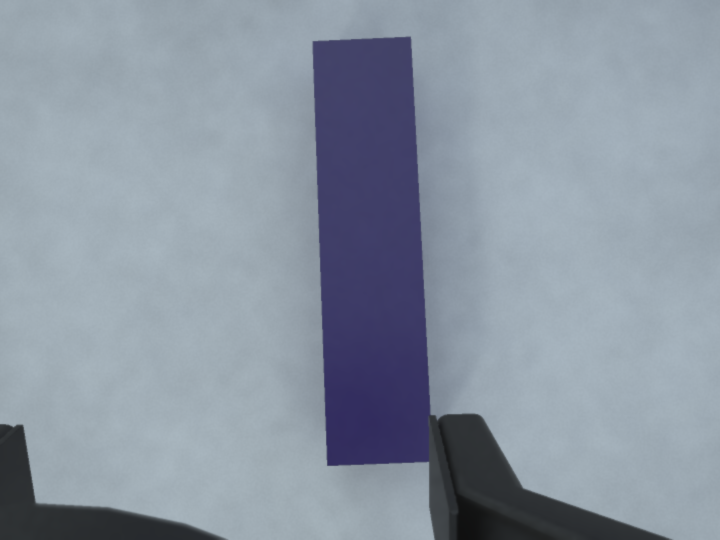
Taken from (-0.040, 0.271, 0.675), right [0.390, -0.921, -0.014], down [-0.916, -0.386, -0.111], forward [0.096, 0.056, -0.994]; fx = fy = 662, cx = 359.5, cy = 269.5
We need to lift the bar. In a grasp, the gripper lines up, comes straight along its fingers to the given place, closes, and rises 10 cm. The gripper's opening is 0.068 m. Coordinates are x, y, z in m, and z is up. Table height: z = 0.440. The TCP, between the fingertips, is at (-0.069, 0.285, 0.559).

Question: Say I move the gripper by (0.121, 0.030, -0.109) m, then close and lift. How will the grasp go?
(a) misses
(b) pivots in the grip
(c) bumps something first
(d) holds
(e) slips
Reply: d
